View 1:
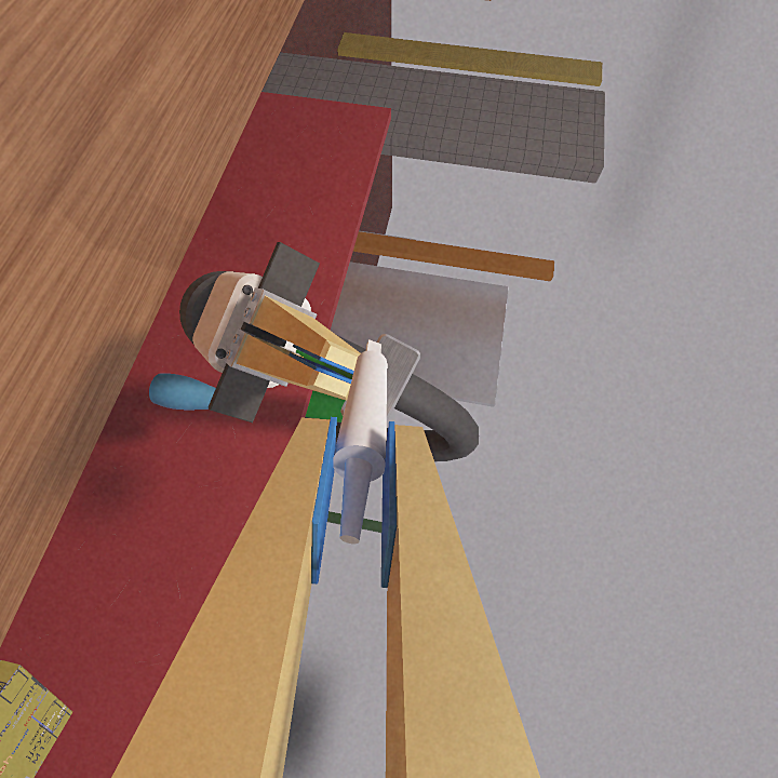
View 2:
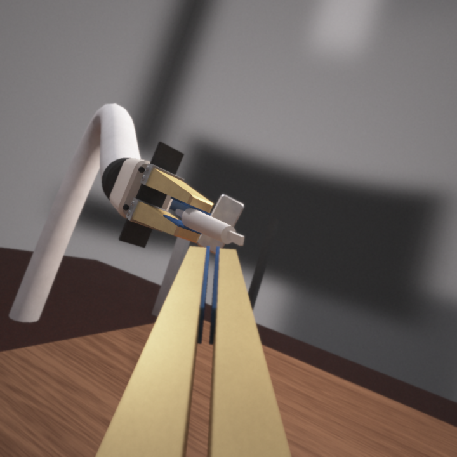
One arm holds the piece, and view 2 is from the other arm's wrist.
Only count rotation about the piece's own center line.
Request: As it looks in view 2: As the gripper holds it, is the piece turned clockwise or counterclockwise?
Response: counterclockwise
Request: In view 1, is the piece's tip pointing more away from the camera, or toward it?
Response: away
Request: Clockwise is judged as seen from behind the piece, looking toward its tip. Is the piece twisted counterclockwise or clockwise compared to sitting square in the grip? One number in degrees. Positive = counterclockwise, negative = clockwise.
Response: -16.1
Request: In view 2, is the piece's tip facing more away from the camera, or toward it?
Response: toward
